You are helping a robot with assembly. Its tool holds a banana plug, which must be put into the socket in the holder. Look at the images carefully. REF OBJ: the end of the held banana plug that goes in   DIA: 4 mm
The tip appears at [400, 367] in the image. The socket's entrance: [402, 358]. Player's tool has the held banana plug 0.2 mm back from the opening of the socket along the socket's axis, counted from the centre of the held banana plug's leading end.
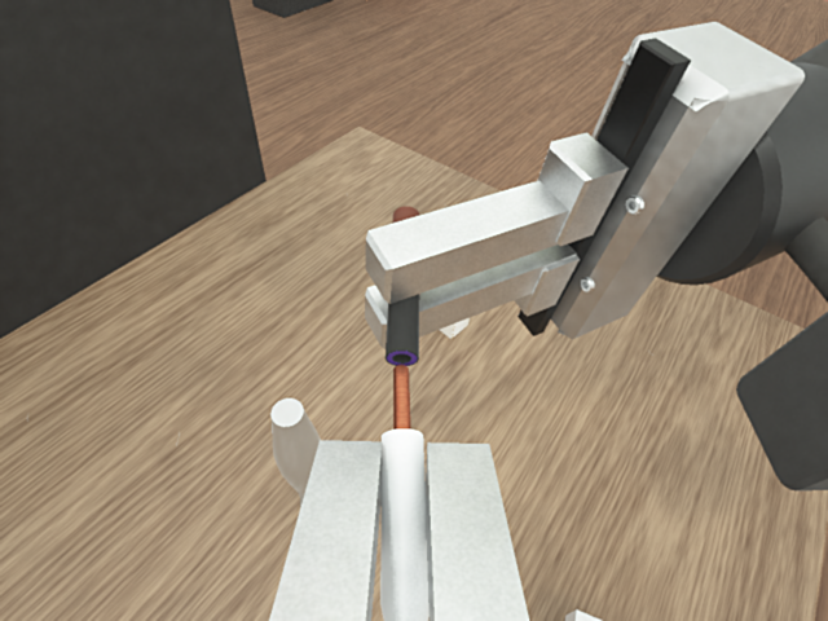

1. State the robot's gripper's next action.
Tilt the banana plug's back end 3° left, pivoting on its tip. Shift the banana plug 4.0 mm to the near side. Then slide it straight in.
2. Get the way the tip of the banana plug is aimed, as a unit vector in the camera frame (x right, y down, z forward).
[-0.03, -0.83, 0.56]
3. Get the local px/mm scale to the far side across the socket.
2.0
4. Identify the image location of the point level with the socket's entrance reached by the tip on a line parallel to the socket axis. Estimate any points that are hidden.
[401, 366]
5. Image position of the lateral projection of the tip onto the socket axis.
[401, 359]
